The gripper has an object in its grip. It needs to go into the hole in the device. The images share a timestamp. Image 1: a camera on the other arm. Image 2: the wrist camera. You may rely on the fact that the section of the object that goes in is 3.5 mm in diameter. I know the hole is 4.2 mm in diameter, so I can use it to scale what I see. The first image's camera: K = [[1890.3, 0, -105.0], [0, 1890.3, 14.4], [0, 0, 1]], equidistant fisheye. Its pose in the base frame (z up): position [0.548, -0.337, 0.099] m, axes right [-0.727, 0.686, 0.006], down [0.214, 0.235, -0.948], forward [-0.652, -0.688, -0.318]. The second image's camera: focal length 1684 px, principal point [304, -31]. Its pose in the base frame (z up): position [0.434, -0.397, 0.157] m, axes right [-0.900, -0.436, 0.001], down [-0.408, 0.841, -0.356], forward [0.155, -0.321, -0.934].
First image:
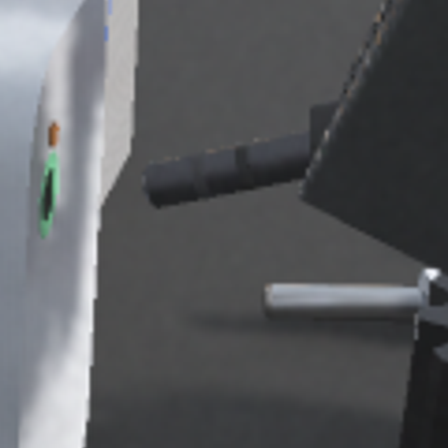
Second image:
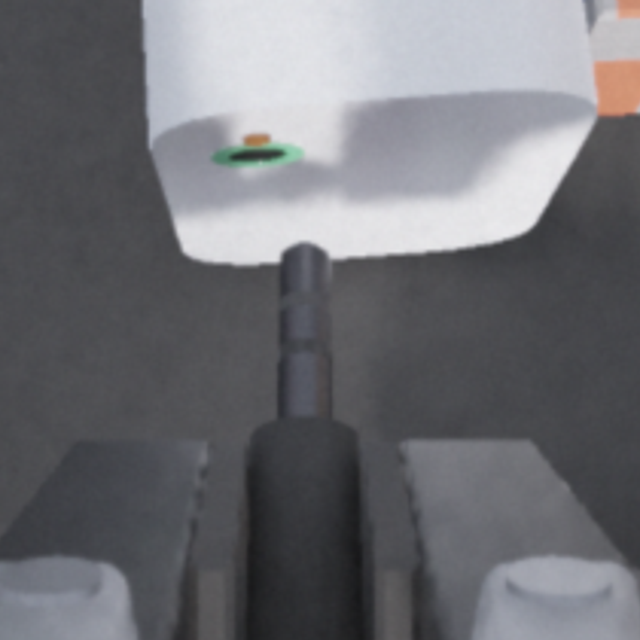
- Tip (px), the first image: [147, 187]
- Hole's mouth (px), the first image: [48, 194]
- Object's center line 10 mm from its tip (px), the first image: [272, 161]
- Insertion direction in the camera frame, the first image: [-0.96, -0.10, 0.27]
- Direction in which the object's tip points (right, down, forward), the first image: [-0.88, 0.22, 0.42]
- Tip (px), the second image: [304, 250]
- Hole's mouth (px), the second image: [258, 154]
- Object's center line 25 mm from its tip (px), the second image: [304, 615]
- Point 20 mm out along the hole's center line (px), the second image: [278, 447]
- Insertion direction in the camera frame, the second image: [-0.08, -0.93, 0.36]
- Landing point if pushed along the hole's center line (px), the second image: [296, 150]
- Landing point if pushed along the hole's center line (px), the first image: [56, 176]

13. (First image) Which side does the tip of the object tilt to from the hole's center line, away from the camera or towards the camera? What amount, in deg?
Away, 13°

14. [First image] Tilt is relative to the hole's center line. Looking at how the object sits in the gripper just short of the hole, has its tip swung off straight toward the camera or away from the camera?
Its tip has swung 13° away from the camera.

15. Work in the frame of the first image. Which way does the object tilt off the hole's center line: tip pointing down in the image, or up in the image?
Down

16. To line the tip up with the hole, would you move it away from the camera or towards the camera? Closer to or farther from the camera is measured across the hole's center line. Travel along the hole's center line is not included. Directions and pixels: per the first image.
Towards
